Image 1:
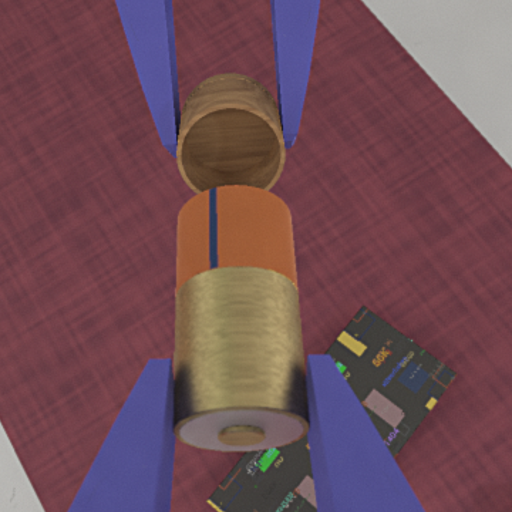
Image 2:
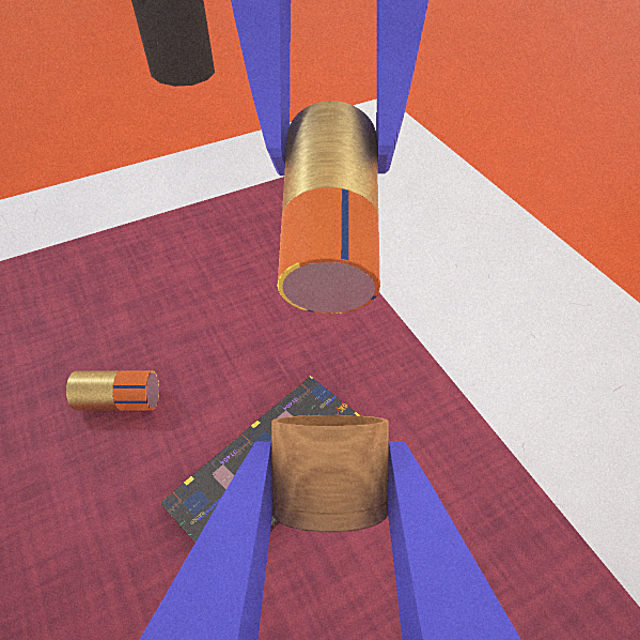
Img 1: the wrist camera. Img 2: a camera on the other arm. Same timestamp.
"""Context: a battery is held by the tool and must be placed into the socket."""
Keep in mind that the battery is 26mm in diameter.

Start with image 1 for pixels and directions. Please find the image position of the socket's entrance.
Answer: [230, 156]
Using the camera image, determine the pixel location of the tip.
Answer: [234, 221]
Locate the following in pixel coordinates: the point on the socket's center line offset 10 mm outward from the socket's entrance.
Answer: [231, 173]
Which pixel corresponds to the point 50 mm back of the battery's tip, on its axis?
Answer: [241, 432]
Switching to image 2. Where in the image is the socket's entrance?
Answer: [330, 420]
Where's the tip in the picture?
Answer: [328, 290]
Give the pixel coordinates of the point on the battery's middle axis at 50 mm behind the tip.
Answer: [331, 140]
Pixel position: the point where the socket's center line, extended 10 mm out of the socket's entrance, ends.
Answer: [330, 380]
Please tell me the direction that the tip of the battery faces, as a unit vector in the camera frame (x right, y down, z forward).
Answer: [-0.02, 0.94, -0.35]
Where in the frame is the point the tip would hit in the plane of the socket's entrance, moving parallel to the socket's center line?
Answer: [328, 419]
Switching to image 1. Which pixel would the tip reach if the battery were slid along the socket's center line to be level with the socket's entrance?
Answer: [232, 158]
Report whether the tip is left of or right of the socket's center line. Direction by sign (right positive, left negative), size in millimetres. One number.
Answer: 0
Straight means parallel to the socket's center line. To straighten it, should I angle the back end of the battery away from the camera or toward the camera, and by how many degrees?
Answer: Toward the camera, 22.0 degrees
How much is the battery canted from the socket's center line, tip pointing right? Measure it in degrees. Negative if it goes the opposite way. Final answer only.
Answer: -0.3
